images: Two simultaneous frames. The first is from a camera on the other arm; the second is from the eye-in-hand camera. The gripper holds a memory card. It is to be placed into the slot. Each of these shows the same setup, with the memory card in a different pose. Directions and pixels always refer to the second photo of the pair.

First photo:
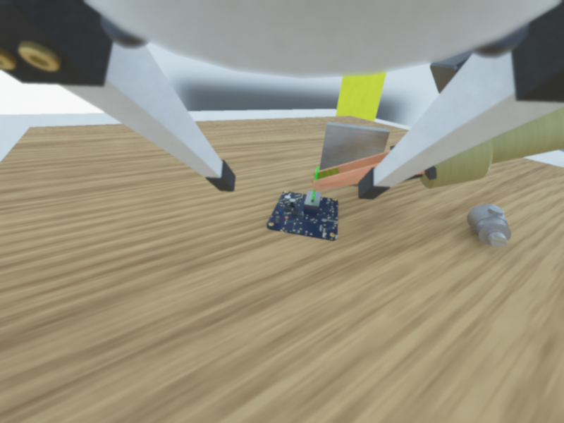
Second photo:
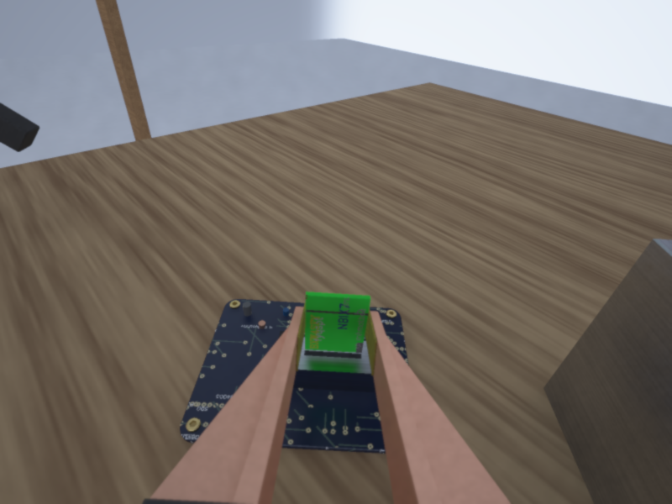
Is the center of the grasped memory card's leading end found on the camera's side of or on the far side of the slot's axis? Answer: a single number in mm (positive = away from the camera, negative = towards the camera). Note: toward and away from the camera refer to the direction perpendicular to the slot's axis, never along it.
0.0

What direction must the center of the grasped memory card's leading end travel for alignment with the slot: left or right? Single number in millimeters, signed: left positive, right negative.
0.0
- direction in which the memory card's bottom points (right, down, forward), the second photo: [-0.06, 0.79, 0.61]
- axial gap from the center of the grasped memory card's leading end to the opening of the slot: 3.4 mm

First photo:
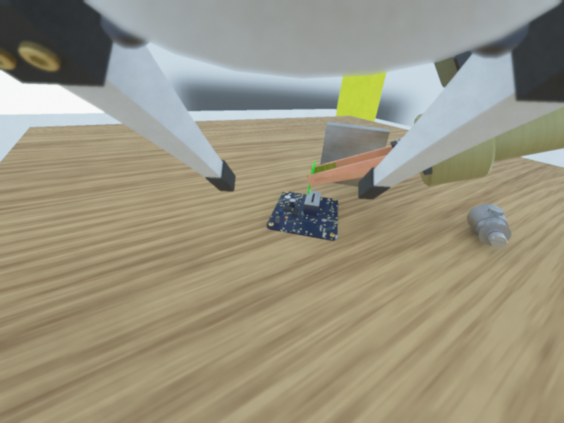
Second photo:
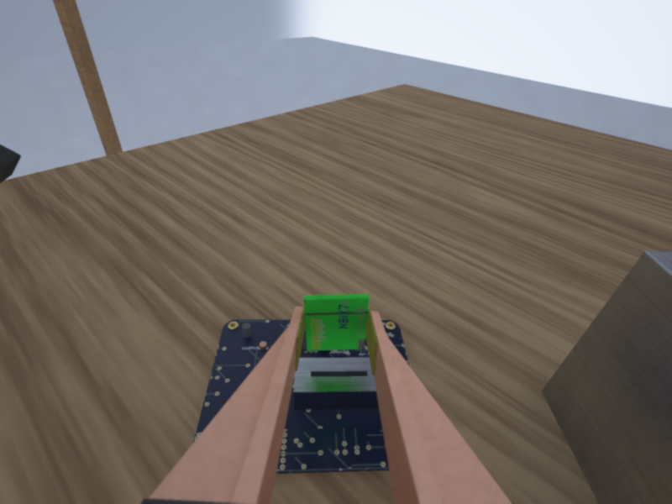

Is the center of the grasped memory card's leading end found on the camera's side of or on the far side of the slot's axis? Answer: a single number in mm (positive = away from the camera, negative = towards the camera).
5.4

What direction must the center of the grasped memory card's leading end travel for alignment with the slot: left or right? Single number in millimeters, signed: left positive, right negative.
-2.7
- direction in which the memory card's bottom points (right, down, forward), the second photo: [-0.01, 0.76, 0.65]
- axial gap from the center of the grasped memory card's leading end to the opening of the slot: 10.1 mm

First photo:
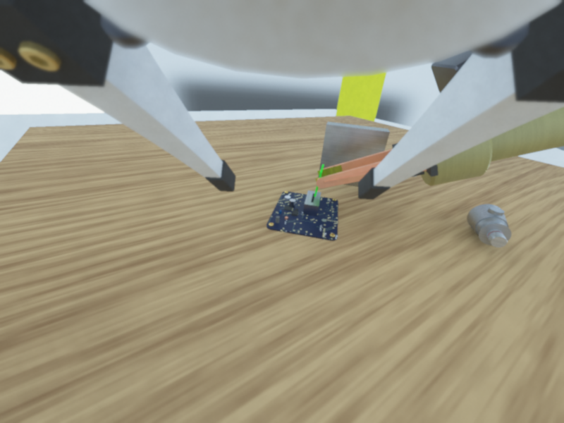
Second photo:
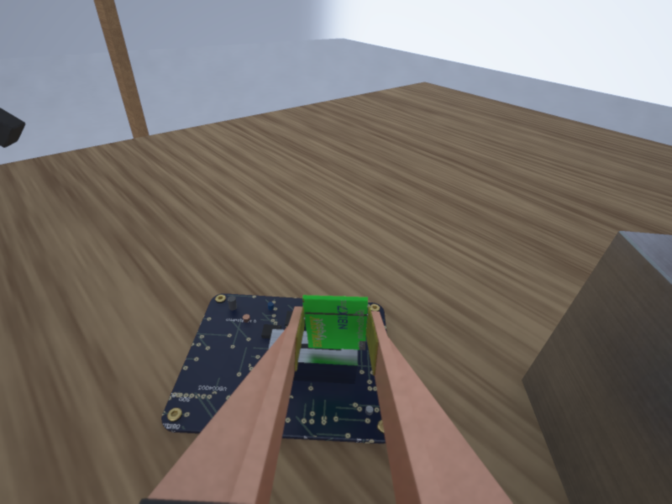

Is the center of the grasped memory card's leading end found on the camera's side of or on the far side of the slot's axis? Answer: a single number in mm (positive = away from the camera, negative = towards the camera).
-2.2

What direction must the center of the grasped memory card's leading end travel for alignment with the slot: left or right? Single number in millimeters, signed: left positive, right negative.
10.1
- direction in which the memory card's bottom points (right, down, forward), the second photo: [0.02, 0.74, 0.67]
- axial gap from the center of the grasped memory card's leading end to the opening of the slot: 3.6 mm

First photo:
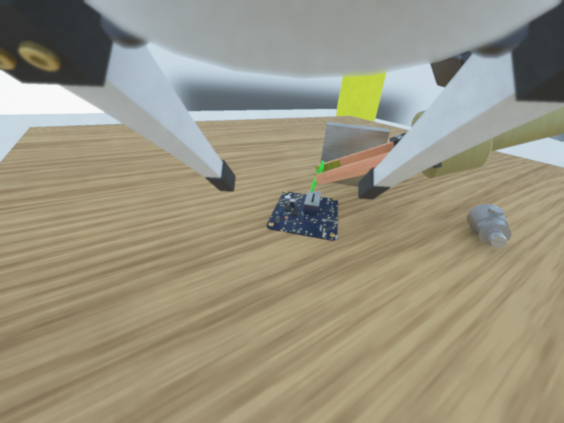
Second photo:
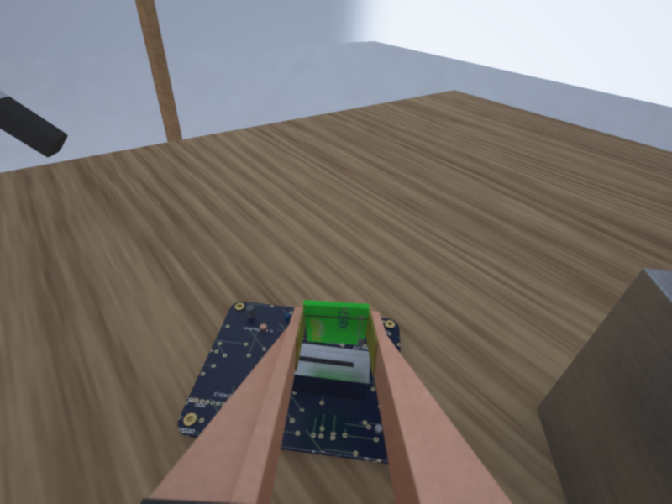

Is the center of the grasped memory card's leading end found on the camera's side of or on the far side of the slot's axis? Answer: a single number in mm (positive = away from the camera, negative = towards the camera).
3.0

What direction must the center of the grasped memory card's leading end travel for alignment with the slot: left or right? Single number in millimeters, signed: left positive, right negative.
3.4
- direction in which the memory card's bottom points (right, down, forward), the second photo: [0.00, 0.62, 0.79]
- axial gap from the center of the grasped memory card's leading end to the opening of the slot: 10.8 mm

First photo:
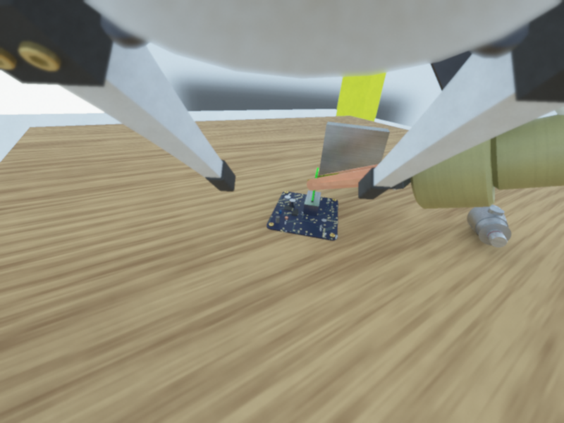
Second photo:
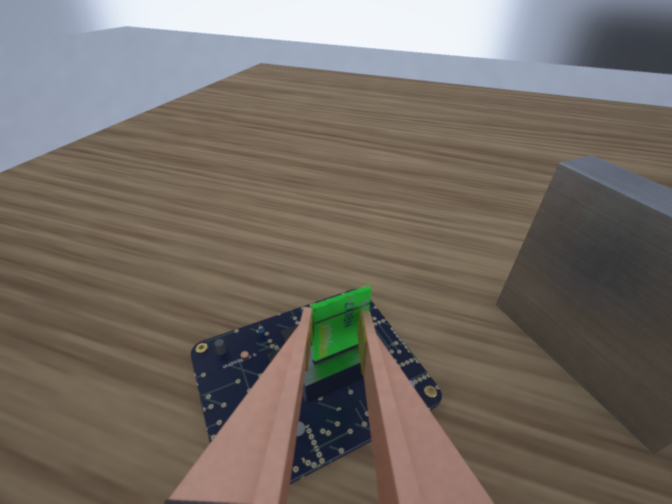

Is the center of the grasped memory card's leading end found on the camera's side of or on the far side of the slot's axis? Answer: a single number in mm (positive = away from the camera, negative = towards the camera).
0.0

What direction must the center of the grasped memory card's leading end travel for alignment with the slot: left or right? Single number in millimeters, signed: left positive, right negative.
0.0
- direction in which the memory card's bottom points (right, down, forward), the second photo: [-0.03, 0.78, 0.63]
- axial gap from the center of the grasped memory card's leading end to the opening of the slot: 2.1 mm

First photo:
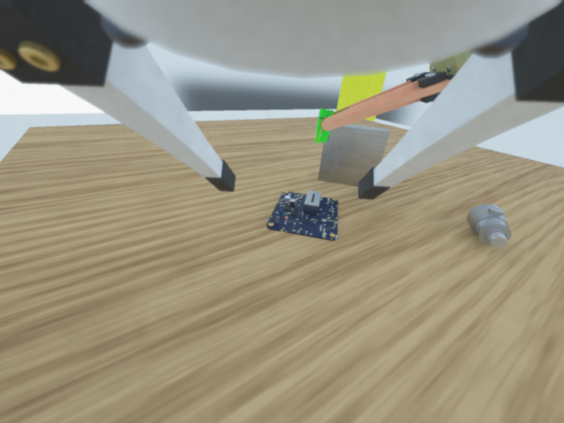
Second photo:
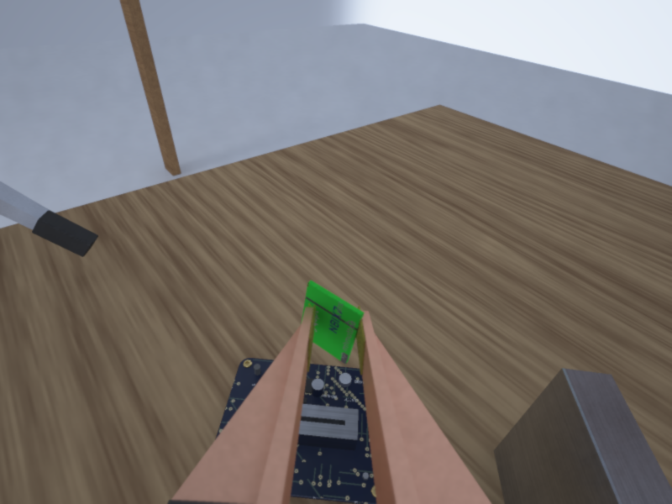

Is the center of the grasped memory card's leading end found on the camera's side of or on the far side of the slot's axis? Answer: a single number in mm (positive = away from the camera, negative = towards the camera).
0.1

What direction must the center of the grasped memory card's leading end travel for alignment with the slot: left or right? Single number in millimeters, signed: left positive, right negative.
-2.0
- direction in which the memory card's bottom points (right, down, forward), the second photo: [-0.16, 0.75, 0.65]
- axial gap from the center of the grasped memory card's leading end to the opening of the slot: 67.1 mm
